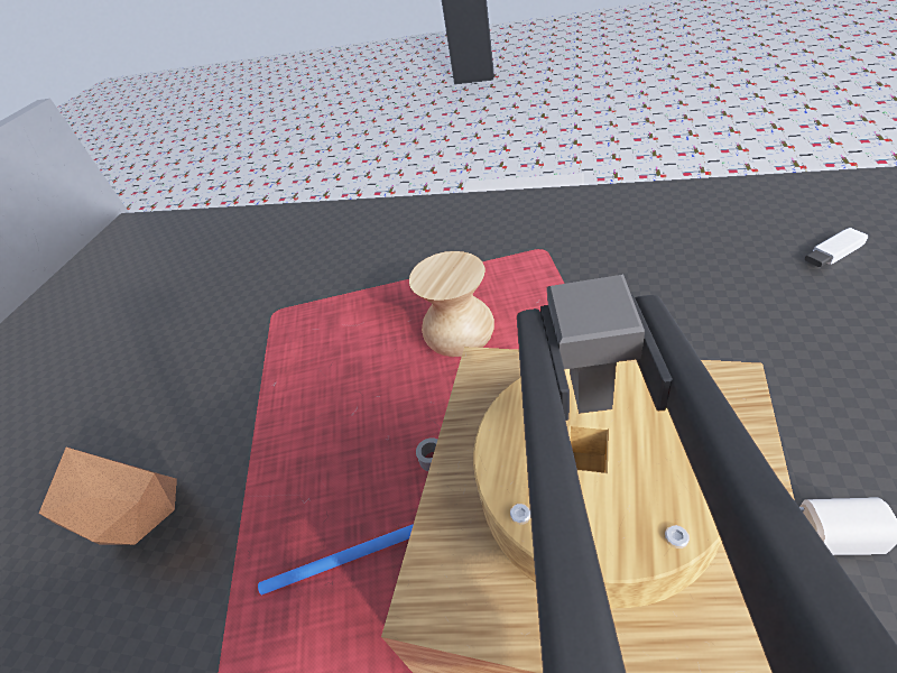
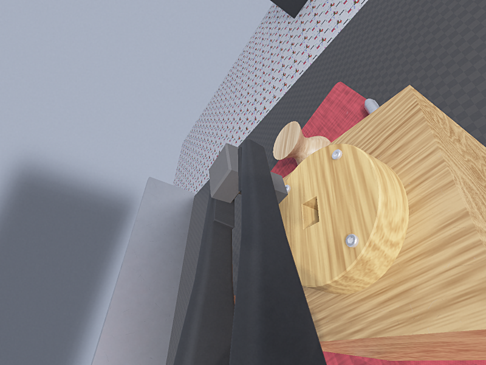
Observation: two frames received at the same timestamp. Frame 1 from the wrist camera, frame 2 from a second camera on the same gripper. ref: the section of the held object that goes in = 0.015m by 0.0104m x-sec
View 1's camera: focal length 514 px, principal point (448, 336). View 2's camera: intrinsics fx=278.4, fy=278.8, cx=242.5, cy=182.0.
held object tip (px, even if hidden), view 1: (590, 393)
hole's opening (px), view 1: (587, 447)
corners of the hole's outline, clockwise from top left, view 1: (570, 425), (607, 428), (606, 472), (567, 467)
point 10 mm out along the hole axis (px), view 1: (588, 431)
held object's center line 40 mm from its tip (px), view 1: (592, 308)
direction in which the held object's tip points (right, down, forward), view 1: [0.19, 0.64, 0.74]
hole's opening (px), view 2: (309, 212)
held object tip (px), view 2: (280, 191)
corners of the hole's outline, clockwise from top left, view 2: (301, 204), (315, 195), (318, 221), (303, 228)
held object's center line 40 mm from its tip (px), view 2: (220, 170)
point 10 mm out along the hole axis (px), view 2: (297, 206)
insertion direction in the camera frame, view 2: [0.84, 0.35, 0.41]
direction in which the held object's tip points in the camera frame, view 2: [0.85, 0.28, 0.45]
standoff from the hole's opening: 22.1 mm
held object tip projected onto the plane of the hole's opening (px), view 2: (309, 203)
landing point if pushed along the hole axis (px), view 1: (588, 432)
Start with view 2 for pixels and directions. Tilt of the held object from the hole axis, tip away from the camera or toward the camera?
away
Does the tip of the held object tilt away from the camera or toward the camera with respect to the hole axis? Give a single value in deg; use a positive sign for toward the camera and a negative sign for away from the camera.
-3
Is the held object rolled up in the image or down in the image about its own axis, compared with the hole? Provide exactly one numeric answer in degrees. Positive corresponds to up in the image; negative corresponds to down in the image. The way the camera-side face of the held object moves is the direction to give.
14
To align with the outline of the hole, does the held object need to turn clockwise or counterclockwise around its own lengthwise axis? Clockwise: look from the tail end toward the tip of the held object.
clockwise
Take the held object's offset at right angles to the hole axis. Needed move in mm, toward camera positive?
3.9 mm
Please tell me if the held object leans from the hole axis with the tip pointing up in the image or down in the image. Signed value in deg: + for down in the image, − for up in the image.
-4
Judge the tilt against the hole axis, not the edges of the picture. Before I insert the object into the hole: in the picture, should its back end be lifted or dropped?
Lifted
